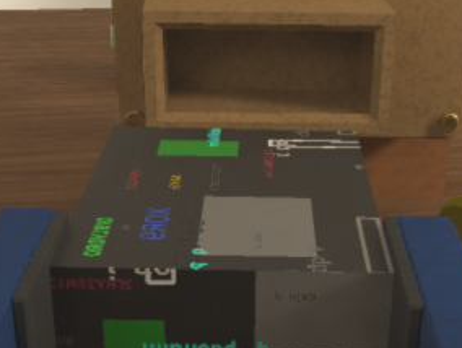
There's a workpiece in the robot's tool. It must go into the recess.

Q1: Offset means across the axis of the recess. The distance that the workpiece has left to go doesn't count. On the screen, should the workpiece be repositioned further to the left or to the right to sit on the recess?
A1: It should be repositioned further to the right.

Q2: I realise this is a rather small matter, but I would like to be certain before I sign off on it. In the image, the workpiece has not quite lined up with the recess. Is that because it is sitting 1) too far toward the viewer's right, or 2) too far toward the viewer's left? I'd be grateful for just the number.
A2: 2

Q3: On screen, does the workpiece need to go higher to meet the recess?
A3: Yes

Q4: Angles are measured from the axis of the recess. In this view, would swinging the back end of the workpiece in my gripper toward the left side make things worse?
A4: Yes
